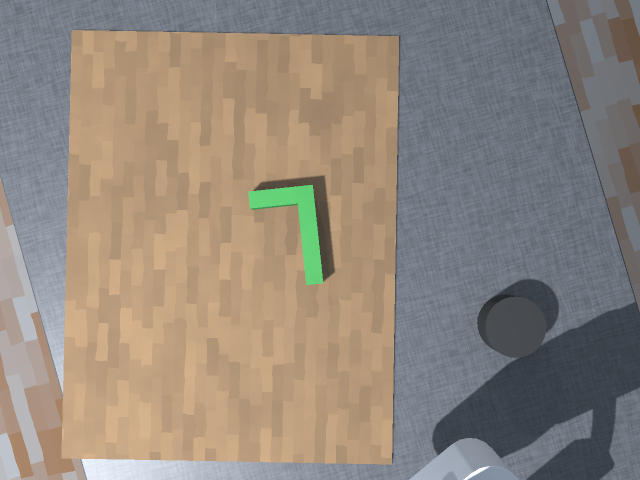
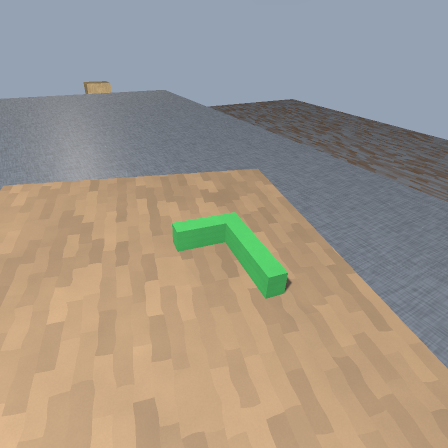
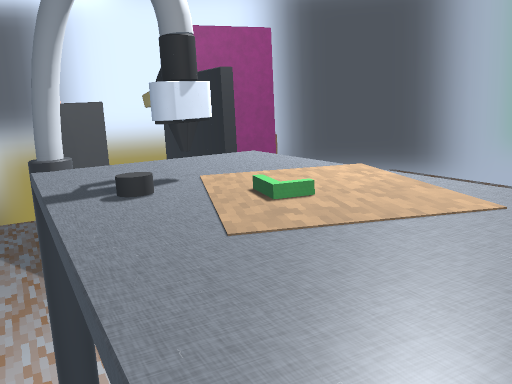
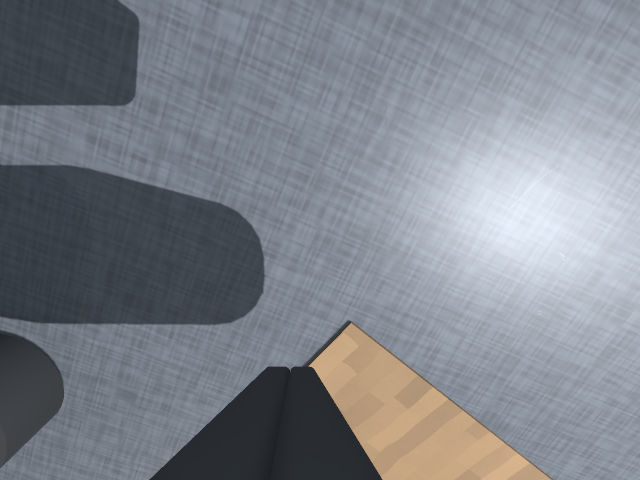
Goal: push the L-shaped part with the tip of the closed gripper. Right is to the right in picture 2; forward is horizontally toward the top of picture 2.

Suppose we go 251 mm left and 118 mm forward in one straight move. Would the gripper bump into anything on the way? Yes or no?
No
